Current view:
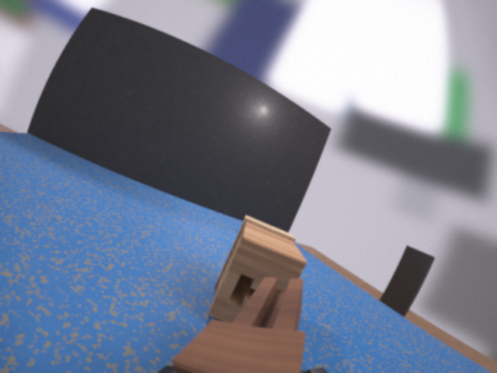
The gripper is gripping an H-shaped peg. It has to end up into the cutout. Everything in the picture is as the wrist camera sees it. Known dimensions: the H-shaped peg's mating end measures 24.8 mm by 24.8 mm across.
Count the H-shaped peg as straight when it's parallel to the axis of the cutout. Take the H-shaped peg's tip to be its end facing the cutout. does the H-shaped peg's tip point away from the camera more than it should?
yes
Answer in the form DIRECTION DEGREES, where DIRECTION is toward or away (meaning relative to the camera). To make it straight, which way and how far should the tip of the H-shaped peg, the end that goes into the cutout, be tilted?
toward 5
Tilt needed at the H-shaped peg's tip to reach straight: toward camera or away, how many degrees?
Toward, 5°
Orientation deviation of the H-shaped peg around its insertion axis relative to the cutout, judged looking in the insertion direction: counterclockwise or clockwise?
counterclockwise
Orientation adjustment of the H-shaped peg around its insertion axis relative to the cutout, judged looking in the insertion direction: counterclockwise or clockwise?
clockwise
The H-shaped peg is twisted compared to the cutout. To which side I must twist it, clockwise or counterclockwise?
Clockwise
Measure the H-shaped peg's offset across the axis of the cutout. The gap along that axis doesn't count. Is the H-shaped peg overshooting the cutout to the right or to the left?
right
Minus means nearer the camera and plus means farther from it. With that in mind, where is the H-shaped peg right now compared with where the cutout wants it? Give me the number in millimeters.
-11 mm
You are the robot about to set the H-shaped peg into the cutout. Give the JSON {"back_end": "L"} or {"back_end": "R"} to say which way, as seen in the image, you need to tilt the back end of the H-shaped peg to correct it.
{"back_end": "R"}
